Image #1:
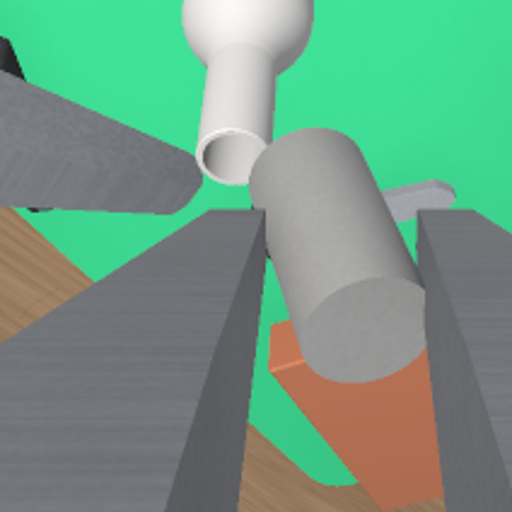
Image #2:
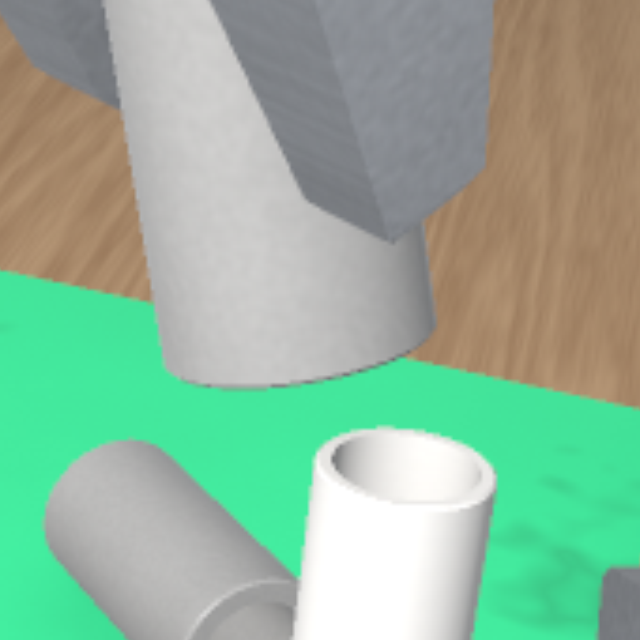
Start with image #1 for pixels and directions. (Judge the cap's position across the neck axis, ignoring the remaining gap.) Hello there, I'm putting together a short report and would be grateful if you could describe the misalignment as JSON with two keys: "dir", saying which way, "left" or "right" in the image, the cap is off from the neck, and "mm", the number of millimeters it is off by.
{"dir": "right", "mm": 9.9}
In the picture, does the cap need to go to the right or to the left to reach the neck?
It needs to go to the left.
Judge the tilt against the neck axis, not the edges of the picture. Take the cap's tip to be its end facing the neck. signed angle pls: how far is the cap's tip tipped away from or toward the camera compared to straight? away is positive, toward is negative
+8°
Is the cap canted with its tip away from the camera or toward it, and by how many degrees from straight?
Tip away from the camera, 8°
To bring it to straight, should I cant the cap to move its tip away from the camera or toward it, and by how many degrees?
Tip toward the camera, 8°
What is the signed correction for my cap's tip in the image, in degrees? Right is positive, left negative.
14°
